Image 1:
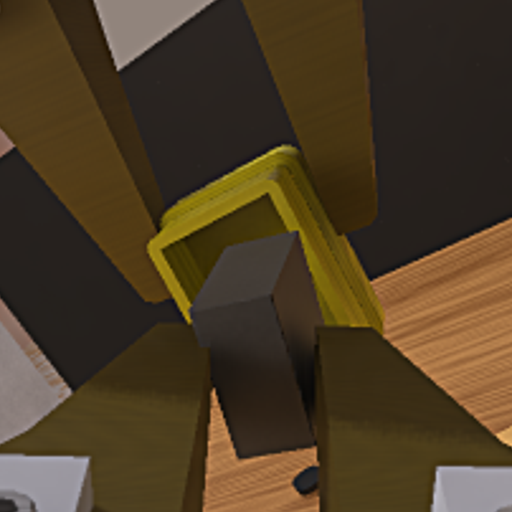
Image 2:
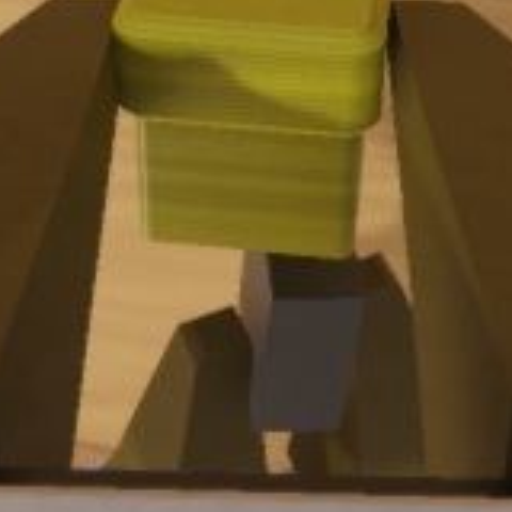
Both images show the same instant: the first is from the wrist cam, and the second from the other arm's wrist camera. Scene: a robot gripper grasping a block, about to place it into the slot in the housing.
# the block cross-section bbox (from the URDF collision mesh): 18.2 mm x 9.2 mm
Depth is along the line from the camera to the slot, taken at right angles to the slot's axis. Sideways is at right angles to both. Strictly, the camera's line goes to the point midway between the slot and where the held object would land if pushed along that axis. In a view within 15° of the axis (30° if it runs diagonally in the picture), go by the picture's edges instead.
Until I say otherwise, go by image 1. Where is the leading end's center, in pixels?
[282, 306]
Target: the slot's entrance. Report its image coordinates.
[259, 305]
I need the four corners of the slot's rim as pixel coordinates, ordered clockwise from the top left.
[159, 249], [268, 192], [358, 361], [250, 411]
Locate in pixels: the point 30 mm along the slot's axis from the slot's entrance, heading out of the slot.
[224, 380]
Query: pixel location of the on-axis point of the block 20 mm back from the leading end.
[255, 376]
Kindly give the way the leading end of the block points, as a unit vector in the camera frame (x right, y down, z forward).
[0.20, -0.41, 0.89]
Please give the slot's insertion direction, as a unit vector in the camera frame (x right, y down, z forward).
[0.16, -0.30, 0.94]
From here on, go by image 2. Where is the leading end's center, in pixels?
[307, 228]
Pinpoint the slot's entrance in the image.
[263, 155]
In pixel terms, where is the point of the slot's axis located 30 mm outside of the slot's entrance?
[260, 373]
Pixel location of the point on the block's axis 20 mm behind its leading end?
[286, 357]
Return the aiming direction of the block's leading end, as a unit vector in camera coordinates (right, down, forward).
[0.08, -0.80, -0.60]
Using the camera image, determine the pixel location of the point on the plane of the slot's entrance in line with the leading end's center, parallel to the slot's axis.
[310, 160]
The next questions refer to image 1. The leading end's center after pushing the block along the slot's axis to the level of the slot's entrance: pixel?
[289, 289]
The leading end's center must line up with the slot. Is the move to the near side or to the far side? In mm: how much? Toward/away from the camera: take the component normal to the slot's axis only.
Far side, 3.7 mm
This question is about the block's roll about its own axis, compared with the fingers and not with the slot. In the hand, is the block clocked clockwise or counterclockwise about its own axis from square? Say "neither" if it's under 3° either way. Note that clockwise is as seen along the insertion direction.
Counterclockwise
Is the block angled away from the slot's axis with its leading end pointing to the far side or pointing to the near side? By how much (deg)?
Near side, 7°
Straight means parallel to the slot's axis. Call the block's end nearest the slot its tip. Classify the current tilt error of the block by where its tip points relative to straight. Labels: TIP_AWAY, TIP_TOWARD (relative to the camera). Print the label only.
TIP_TOWARD
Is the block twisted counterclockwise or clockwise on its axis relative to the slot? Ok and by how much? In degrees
Clockwise, 13°
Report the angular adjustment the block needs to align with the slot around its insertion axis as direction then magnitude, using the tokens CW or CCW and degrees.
CCW 13
